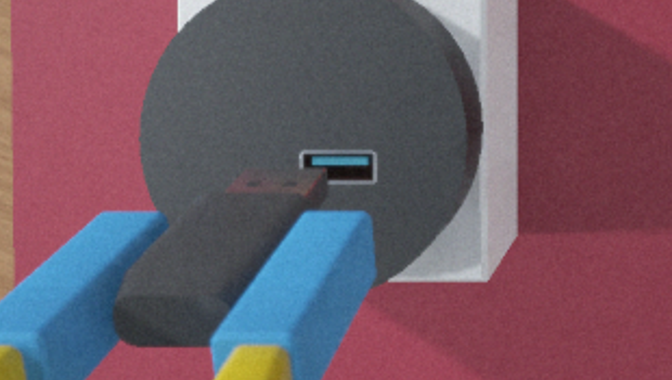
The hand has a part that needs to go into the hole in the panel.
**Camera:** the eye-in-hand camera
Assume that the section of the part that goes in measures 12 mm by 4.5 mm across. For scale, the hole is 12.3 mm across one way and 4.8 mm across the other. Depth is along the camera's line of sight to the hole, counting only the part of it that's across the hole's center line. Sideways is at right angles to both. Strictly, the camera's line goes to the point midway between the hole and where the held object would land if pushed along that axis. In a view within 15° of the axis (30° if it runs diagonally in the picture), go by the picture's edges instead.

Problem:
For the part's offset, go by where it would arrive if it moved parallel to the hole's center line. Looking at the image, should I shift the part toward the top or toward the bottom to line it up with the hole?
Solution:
Shift it toward the bottom of the image.

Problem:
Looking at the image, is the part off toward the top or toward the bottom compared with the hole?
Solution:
It's off toward the top of the image.

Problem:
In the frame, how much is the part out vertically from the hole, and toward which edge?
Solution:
2 mm, toward the top edge

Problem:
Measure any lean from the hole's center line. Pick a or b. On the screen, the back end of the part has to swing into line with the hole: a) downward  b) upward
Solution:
b

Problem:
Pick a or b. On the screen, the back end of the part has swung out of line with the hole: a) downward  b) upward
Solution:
a
